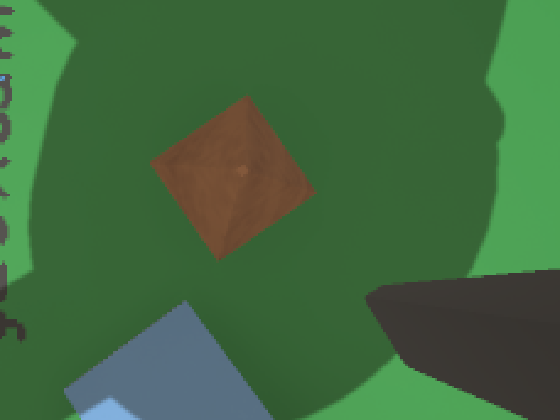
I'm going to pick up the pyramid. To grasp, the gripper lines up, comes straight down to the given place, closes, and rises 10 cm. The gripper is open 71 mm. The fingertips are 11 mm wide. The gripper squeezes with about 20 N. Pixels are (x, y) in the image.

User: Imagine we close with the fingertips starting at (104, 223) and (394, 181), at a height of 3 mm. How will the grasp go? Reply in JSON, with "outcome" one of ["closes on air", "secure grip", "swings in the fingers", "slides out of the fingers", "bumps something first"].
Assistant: {"outcome": "slides out of the fingers"}
